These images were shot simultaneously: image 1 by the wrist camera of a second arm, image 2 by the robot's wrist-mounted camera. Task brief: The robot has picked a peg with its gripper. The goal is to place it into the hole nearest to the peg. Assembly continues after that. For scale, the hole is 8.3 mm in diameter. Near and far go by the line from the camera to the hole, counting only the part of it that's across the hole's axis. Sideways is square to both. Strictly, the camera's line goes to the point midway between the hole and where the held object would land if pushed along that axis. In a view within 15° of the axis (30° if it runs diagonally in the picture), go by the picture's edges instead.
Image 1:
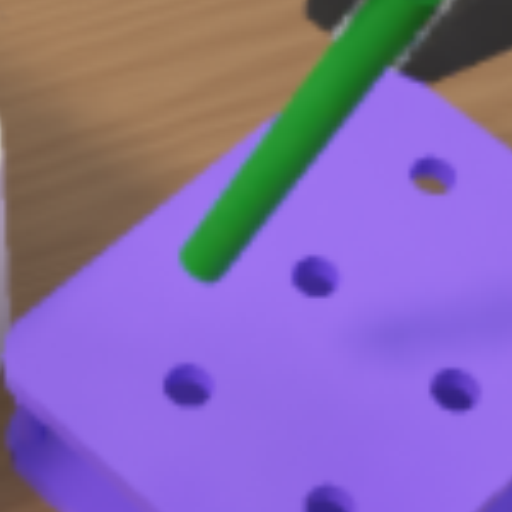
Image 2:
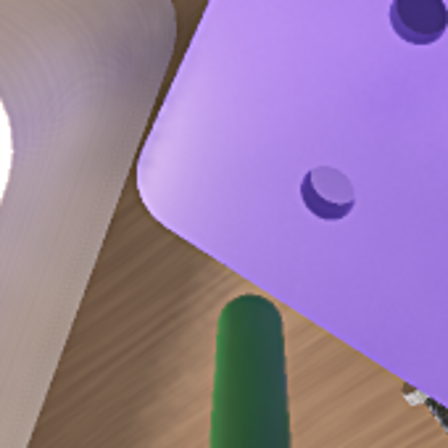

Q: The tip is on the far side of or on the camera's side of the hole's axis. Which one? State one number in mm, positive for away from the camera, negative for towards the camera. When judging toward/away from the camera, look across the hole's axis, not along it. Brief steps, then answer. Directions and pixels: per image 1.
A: Image 1: tip at (203, 261), hole at (188, 386)
Image 2: tip at (250, 327), hole at (327, 193)
Let g be the gap along the axis, d the offset away from image 1's camera, and s the offset to the right in image 1
s ≈ 0.0 mm
In image 1 it looks 18.2 mm out along the axis: 0.51 g + 0.86 d = 18.2
In image 2 it looks 17.1 mm out along the axis: 0.49 g - 0.66 d - 0.57 s = 17.1
Solving: g = 35.2 mm, d = 0.3 mm
Final answer: 0.3
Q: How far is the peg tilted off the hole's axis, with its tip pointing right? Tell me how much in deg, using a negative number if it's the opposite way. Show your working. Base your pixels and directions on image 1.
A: Tip at (203, 261)
50 mm back along its center line: (365, 47)
If it were straight, that would be at (230, 27)
The difference has a component of 138.2 px right
At about 8.2 px/mm, that's 138.2 / 8.2 = 16.9 mm
Its tail end leans asin(16.9 / 50) = 20° that way, so its tip points left
Final answer: -20
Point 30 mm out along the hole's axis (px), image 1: (200, 283)
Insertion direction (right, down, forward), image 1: [-0.04, 0.50, 0.87]
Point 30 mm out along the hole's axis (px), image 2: (265, 302)
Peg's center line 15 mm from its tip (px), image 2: (250, 399)
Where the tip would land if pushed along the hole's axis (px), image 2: (327, 192)
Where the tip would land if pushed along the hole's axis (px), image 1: (188, 385)
